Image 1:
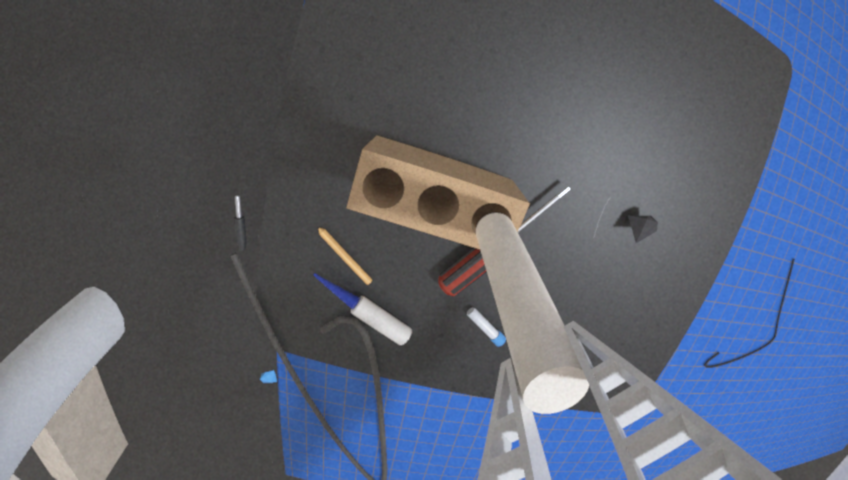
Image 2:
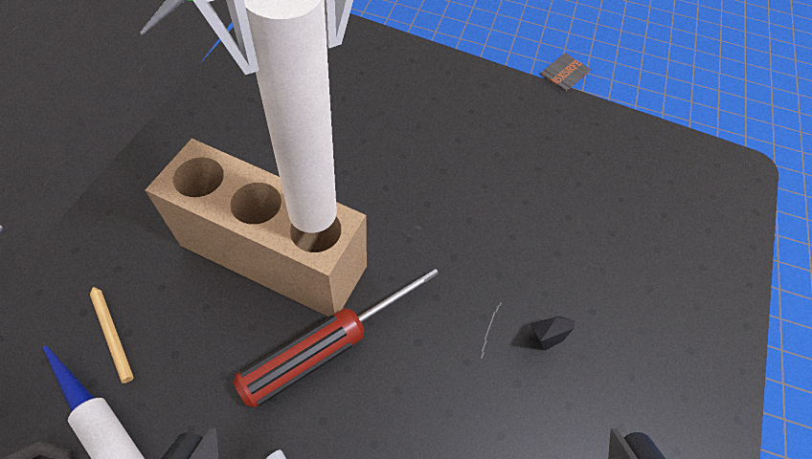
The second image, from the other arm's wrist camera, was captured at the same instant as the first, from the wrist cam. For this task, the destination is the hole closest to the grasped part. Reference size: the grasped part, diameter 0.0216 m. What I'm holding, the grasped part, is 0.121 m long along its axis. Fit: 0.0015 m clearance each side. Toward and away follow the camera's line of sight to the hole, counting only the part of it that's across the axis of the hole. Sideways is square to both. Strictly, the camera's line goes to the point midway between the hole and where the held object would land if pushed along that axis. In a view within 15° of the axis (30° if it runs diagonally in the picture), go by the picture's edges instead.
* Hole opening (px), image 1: (491, 222)
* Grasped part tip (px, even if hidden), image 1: (494, 230)
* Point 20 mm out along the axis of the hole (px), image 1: (496, 235)
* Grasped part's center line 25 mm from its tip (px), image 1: (502, 250)
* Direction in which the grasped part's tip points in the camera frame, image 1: [-0.04, -0.43, 0.90]
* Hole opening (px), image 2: (315, 230)
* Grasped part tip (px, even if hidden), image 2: (312, 212)
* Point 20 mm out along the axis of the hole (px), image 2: (311, 207)
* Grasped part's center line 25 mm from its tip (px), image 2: (308, 184)
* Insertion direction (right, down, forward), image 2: [-0.07, 0.50, 0.86]
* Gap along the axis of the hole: 14.7 mm
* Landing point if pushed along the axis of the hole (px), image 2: (315, 228)
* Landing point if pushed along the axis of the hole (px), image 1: (491, 221)
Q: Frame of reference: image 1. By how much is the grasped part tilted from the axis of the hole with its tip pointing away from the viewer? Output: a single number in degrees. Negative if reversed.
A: -4
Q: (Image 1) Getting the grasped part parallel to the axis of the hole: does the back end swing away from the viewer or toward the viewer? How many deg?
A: 4 degrees toward
